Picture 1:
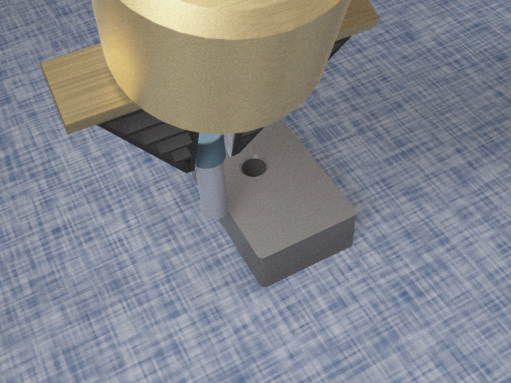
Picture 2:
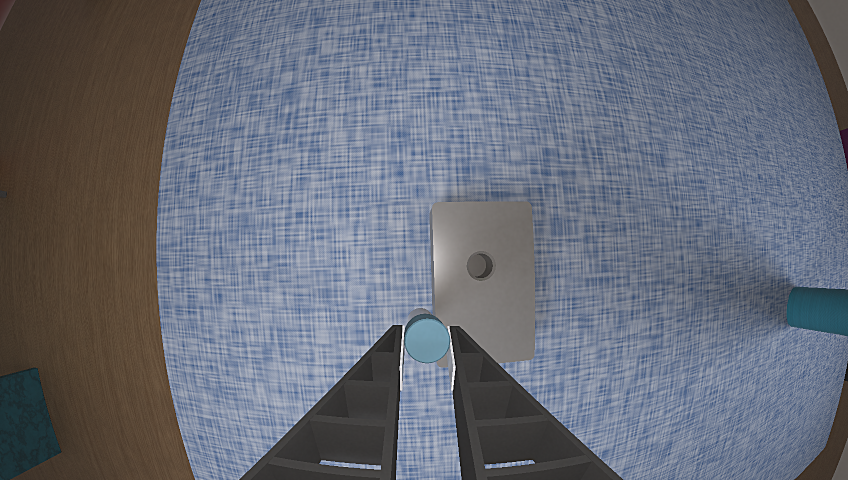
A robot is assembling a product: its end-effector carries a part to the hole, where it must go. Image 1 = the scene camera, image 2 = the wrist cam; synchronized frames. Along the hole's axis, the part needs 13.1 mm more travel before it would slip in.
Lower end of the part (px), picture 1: (215, 209)
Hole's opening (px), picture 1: (253, 165)
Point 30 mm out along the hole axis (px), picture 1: (250, 127)
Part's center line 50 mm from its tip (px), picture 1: (205, 136)
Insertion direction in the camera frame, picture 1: [0.05, 0.64, 0.77]
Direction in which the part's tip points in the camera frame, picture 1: [0.05, 0.67, 0.74]
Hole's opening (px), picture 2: (481, 265)
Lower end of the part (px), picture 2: (420, 320)
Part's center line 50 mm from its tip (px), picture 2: (426, 339)
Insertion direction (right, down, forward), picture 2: [-0.03, 0.05, 1.00]
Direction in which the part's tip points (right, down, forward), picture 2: [-0.06, 0.09, 0.99]
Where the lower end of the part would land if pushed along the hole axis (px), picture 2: (419, 316)
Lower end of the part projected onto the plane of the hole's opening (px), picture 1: (218, 224)

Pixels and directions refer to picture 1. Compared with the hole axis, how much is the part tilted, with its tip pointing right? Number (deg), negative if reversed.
0

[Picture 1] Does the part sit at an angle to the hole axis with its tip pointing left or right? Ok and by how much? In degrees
0 degrees

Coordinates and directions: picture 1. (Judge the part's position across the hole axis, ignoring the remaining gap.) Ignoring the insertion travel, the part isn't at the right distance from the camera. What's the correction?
Move it farther from the camera.

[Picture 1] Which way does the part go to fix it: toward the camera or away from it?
Away from the camera, 38.0 mm.

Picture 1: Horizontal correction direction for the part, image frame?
right

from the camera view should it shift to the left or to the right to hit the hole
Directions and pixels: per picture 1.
to the right

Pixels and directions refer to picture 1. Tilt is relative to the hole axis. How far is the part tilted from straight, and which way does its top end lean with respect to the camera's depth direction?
3 degrees, top end away from the camera

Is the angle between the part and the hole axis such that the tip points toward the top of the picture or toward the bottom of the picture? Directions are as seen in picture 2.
Down
